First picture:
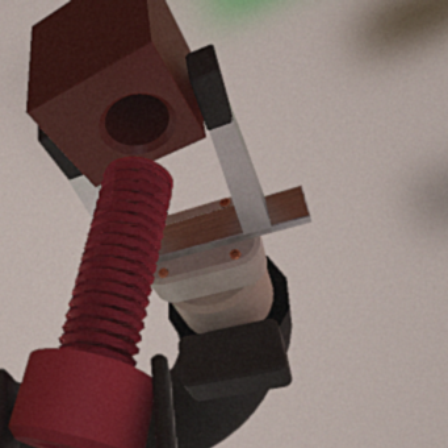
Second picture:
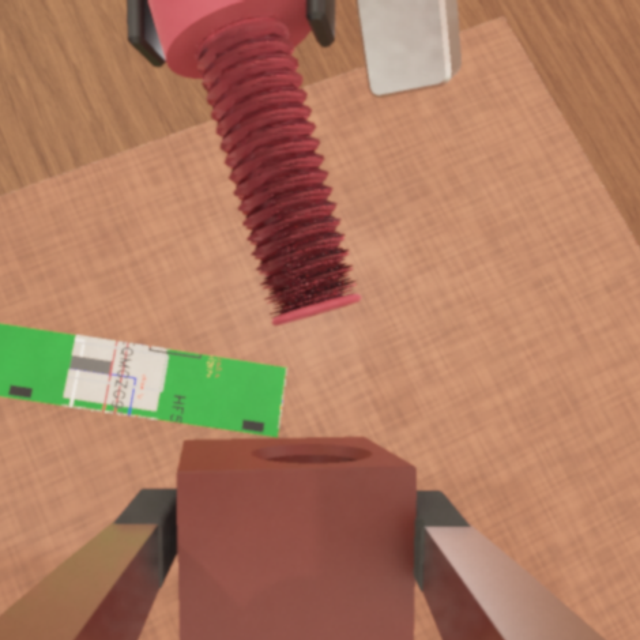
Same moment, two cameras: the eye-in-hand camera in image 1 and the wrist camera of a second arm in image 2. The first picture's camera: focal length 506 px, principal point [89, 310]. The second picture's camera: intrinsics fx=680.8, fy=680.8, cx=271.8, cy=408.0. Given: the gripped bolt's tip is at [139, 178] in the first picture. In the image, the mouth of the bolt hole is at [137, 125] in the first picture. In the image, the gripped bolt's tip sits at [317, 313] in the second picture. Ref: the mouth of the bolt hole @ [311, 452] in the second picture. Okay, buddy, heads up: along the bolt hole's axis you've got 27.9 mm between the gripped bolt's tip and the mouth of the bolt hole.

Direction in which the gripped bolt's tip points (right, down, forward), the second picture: [0.28, 0.96, 0.09]
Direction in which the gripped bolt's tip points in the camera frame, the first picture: [0.23, -0.91, 0.35]
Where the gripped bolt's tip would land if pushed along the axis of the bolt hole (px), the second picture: [317, 447]
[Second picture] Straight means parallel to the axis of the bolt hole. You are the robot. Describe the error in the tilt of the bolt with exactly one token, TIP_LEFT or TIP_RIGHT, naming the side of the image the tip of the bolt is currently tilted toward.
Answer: TIP_RIGHT
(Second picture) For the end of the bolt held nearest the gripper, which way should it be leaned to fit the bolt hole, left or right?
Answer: right
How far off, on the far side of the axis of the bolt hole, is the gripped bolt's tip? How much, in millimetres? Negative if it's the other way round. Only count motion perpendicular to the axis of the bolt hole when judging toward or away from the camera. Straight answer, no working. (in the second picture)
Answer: 6.8
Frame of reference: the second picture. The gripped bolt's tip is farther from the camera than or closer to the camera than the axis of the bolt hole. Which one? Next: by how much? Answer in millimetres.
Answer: 6.8 mm farther
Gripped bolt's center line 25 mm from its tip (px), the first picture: [120, 257]
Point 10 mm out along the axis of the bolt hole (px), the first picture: [139, 149]
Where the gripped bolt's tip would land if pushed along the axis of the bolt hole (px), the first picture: [133, 108]
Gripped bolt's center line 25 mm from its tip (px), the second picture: [283, 194]
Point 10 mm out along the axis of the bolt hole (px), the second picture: [311, 403]
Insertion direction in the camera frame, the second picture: [0.00, 1.00, 0.09]
